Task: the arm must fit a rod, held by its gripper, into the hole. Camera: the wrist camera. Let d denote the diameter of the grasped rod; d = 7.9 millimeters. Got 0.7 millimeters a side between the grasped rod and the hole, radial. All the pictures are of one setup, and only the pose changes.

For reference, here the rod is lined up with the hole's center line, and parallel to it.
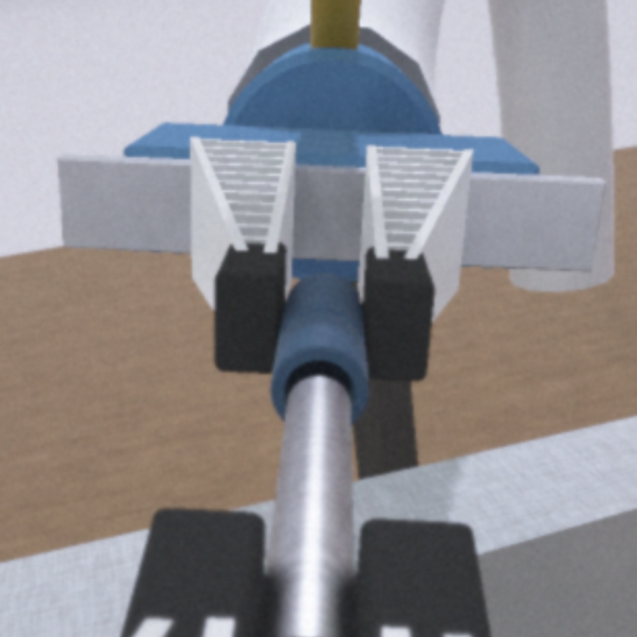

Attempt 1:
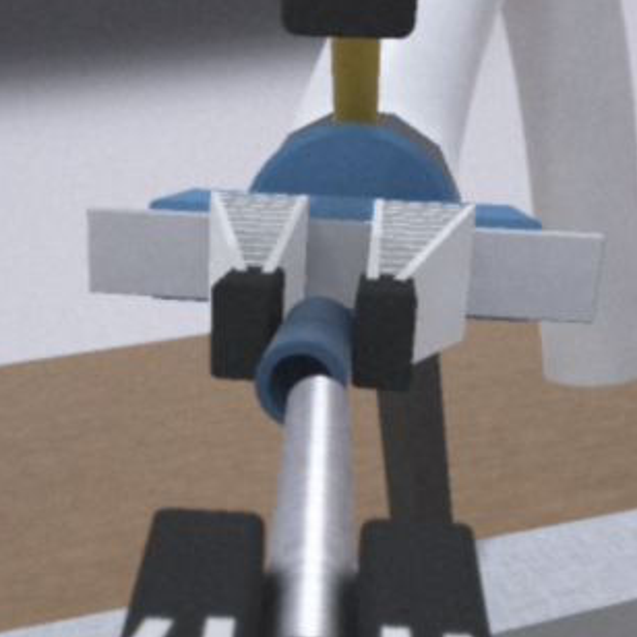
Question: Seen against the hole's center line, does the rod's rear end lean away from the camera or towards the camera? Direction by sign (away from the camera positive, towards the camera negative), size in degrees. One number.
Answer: 6

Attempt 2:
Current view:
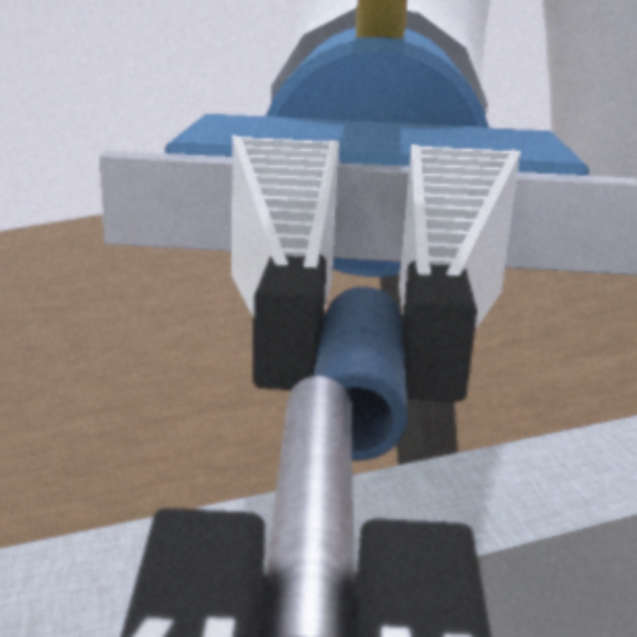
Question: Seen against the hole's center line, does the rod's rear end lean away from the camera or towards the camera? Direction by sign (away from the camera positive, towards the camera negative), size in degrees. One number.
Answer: -2
